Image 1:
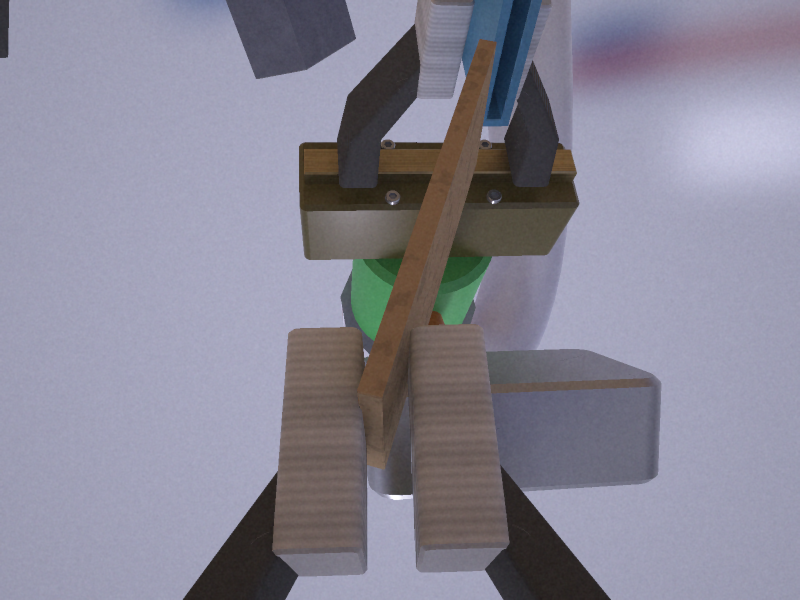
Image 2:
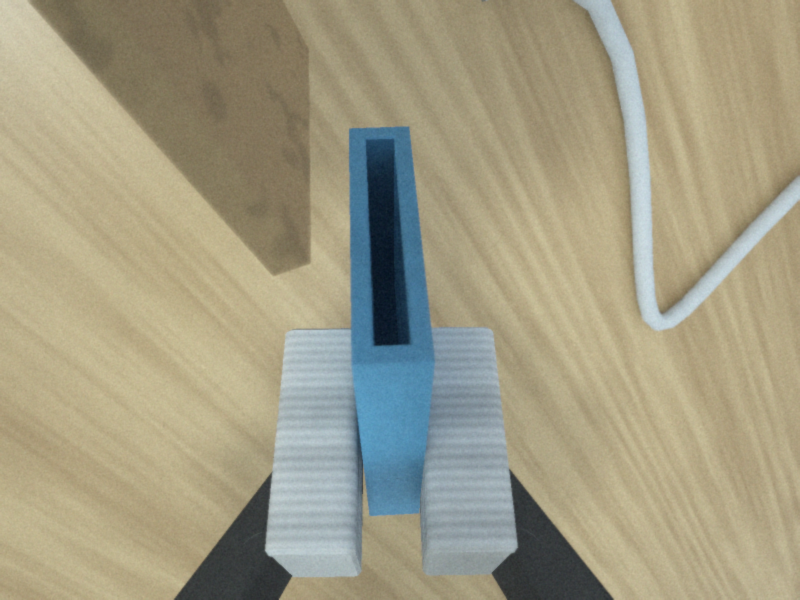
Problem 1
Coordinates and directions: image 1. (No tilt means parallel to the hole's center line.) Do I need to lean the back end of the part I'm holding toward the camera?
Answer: No.
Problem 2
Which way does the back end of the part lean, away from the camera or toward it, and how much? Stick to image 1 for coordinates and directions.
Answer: Toward the camera, 8.1 degrees.
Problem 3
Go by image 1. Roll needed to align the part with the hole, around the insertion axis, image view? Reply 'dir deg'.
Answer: cw 2.4
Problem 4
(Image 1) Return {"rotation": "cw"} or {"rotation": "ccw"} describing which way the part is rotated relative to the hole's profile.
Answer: {"rotation": "ccw"}
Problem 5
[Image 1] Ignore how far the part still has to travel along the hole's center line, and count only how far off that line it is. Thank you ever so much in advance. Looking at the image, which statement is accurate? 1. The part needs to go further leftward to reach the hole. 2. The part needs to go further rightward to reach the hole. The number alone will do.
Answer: 2
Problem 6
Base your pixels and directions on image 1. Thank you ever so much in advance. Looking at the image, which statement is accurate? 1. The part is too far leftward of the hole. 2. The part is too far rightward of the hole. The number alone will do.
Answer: 1
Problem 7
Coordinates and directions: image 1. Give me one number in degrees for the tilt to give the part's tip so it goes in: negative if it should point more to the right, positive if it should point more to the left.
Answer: +19.3°
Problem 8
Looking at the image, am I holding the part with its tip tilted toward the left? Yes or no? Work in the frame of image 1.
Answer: No
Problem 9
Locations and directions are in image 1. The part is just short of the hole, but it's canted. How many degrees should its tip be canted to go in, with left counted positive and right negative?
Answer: +19.3°
